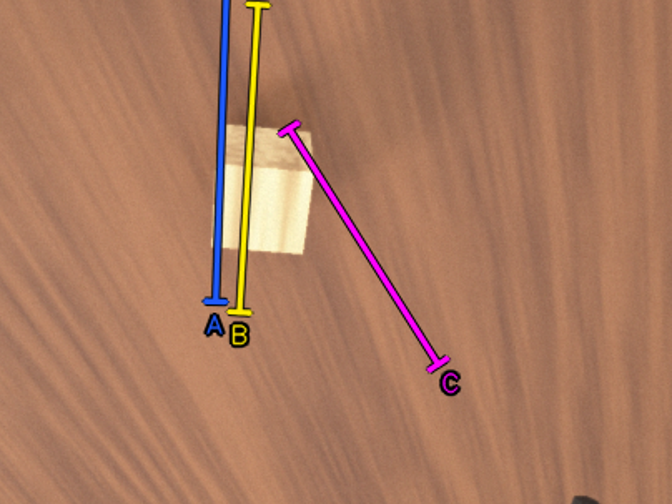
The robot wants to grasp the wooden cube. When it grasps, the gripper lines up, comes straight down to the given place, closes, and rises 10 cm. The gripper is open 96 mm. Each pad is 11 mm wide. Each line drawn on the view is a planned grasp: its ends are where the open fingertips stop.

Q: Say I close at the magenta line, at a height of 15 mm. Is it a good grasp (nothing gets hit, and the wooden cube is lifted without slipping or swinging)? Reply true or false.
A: false
